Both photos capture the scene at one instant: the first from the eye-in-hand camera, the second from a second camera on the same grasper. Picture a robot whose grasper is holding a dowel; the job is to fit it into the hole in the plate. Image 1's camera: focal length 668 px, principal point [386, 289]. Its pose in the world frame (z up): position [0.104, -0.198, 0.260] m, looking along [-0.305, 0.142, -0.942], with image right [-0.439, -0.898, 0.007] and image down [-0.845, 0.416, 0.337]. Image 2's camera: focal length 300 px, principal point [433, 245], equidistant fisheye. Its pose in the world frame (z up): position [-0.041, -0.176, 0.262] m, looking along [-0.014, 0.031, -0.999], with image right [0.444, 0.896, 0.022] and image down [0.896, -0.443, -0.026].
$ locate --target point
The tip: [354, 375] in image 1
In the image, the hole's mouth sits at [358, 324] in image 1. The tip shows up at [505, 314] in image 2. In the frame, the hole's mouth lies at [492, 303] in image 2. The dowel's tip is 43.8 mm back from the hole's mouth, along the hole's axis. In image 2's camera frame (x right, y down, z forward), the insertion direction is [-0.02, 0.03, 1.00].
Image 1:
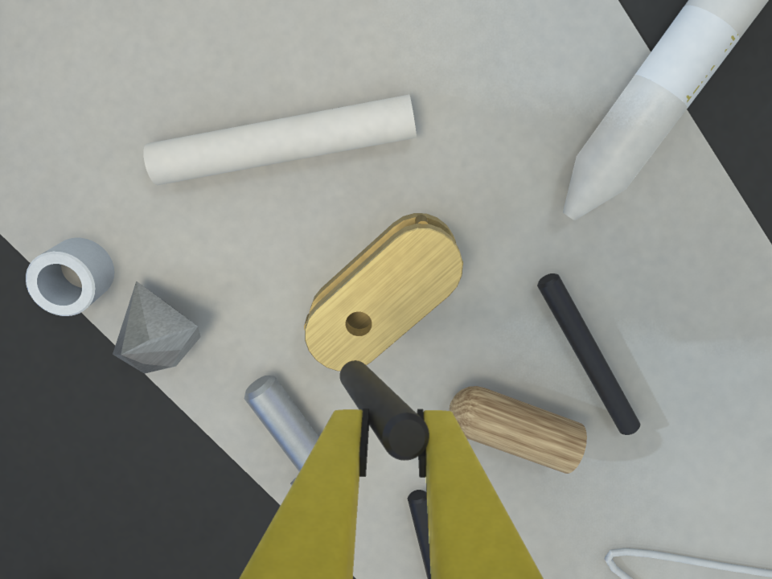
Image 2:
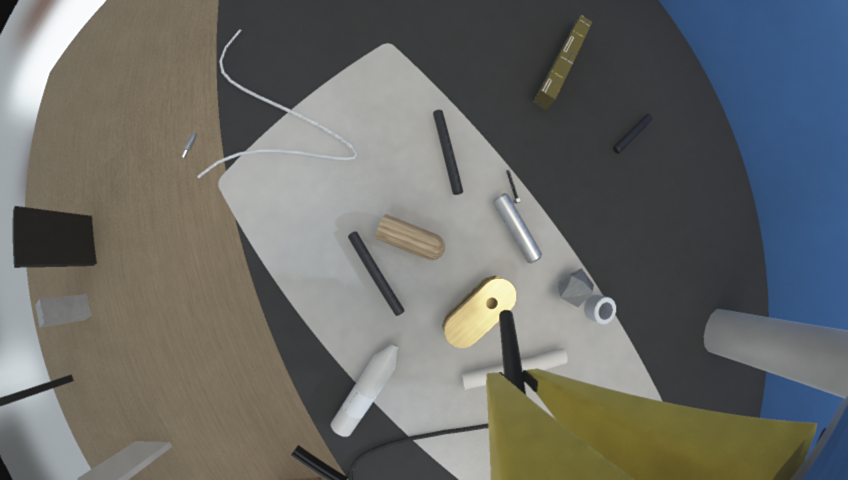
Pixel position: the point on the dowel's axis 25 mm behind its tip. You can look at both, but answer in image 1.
[365, 388]

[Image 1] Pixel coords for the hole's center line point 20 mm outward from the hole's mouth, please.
[356, 345]

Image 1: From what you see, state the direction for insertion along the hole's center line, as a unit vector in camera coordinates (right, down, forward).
[-0.01, -0.34, 0.94]

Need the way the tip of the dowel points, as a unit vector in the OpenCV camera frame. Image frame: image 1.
[-0.17, -0.03, 0.98]

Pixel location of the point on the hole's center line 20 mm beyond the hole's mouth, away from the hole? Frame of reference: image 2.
[497, 307]

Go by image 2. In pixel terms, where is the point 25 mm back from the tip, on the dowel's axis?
[508, 335]

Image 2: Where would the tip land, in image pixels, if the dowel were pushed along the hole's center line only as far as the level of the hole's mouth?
[492, 304]

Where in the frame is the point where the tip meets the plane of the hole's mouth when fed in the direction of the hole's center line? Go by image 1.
[358, 322]

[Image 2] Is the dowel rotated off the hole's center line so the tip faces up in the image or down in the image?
Up

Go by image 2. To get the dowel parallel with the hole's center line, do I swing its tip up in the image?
No

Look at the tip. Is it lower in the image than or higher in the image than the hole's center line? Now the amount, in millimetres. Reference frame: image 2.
Lower, 0.6 mm

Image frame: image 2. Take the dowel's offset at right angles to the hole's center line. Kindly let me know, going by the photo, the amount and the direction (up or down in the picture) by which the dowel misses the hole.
Down, 0.6 mm

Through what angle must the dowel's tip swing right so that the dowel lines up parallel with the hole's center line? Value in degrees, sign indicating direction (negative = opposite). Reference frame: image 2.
-10

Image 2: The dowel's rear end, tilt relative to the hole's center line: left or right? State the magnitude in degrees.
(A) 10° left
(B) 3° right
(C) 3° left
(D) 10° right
A
